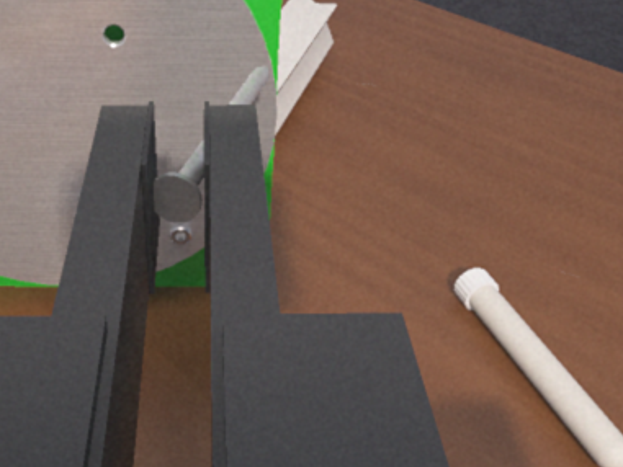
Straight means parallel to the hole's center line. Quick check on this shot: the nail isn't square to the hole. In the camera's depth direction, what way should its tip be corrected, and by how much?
Toward the camera, 6°
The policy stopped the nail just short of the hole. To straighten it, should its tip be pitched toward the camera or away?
Its tip should be pitched toward the camera.
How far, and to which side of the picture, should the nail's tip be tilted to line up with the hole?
16° to the left
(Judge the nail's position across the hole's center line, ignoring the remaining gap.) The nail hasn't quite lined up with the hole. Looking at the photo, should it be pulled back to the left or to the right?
It should be pulled back to the left.
